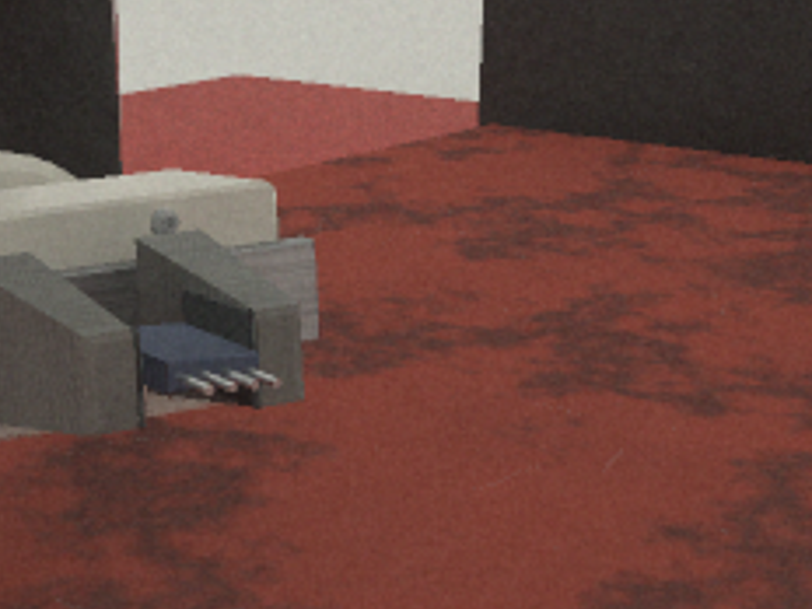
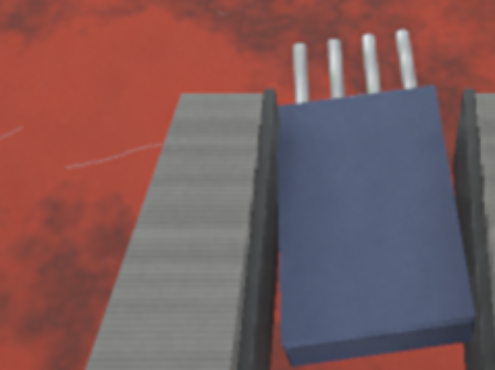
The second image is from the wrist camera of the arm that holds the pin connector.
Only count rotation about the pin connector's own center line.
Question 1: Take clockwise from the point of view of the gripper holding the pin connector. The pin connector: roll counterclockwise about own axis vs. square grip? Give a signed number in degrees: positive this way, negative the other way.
5
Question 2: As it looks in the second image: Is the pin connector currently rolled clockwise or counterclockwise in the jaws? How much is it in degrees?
counterclockwise, 5°
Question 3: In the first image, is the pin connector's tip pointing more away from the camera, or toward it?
toward
